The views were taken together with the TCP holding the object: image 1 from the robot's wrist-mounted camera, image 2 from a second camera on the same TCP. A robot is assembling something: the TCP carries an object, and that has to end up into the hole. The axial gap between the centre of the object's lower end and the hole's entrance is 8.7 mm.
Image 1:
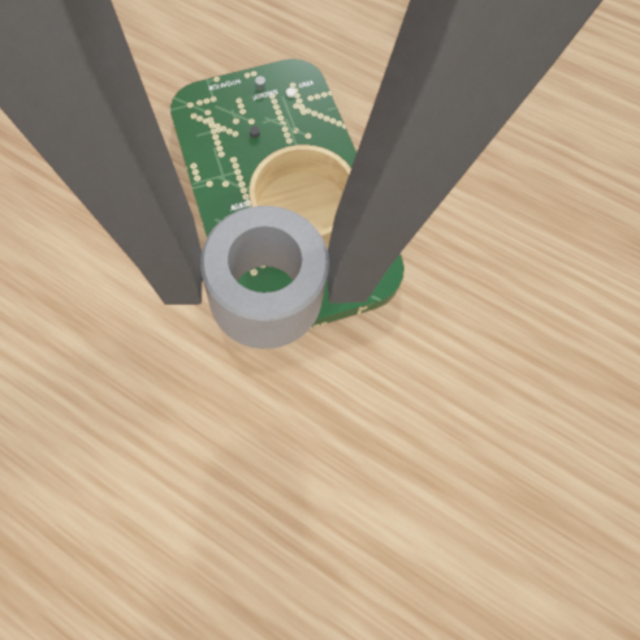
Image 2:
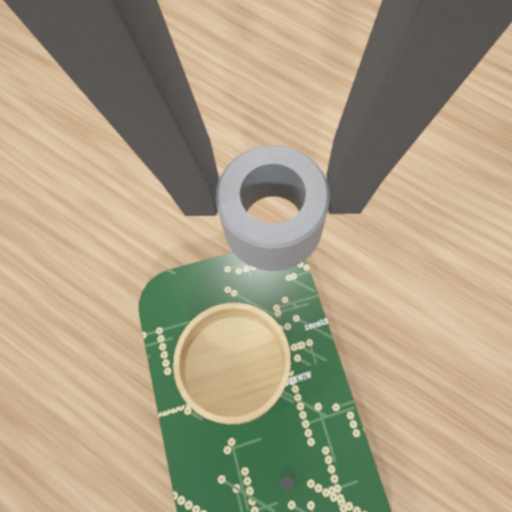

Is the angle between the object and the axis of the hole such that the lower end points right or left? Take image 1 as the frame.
left
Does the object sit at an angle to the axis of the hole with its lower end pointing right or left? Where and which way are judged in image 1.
left
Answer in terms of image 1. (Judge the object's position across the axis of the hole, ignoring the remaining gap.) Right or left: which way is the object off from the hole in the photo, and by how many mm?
Left, 10.5 mm
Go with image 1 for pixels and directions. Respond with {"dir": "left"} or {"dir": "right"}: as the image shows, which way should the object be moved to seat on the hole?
{"dir": "right"}
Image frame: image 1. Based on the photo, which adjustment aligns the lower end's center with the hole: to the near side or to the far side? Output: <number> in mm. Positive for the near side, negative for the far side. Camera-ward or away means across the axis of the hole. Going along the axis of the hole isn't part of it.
-36.3
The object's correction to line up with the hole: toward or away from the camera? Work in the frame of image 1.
Away
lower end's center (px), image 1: (265, 295)
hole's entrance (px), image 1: (303, 189)
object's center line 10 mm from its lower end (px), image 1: (265, 278)
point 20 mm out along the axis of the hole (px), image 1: (305, 145)
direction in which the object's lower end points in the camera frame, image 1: [-0.02, 0.39, 0.92]
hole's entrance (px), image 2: (232, 360)
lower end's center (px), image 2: (273, 223)
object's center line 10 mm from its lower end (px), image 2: (273, 208)
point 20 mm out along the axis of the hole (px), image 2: (228, 348)
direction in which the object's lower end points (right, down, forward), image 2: [-0.02, 0.39, 0.92]
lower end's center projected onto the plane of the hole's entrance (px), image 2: (272, 234)
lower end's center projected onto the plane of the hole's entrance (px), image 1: (266, 308)
